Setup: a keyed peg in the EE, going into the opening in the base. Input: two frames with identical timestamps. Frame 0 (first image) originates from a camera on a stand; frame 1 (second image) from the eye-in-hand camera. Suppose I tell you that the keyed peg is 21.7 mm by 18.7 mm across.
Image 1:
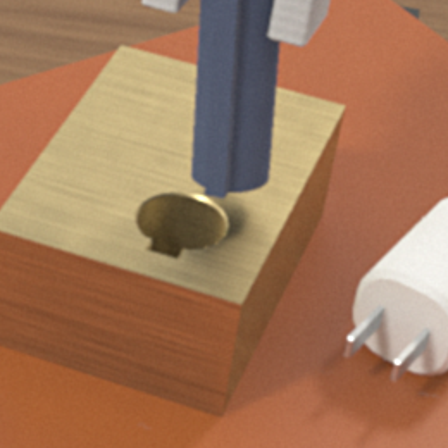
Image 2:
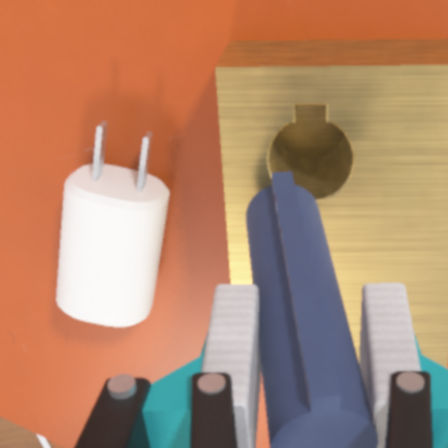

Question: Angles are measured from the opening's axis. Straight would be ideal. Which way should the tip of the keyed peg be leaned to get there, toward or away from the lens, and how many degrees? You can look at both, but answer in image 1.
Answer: Away from the lens, 10°
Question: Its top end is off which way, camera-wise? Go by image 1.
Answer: Away from the camera.
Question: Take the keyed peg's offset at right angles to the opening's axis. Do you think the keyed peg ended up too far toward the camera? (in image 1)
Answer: No
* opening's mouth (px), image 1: (181, 220)
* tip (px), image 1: (230, 175)
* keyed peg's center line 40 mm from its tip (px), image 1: (240, 15)
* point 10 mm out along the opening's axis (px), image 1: (186, 187)
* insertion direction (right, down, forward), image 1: [-0.05, 0.72, 0.69]
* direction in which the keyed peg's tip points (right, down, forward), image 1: [0.00, 0.84, 0.54]
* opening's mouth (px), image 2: (310, 160)
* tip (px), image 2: (282, 216)
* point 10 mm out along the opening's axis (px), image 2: (311, 173)
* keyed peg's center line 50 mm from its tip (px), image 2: (306, 347)
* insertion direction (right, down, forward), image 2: [0.00, -0.52, 0.85]
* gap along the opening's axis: 8 mm
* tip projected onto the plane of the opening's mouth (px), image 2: (283, 205)
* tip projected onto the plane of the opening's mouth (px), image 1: (225, 202)
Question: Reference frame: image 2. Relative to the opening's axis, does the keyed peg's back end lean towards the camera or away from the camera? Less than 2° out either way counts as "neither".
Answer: away
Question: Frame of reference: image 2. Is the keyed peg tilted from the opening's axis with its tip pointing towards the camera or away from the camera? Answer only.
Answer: towards
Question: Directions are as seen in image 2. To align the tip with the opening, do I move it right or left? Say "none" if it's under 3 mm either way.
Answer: right
